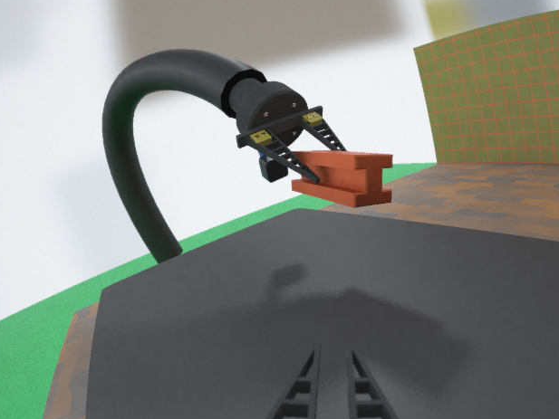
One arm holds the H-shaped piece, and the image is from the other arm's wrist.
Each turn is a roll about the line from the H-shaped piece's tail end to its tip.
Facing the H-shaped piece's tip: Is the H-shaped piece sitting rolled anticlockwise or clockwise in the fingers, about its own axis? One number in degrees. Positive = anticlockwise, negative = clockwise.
-18
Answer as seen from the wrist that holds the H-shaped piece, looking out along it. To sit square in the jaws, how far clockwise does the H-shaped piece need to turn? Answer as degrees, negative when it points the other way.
18
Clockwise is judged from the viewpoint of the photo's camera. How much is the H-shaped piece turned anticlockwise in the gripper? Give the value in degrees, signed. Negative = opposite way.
-18
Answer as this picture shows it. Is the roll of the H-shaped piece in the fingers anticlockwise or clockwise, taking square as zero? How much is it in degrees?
Clockwise, 18°
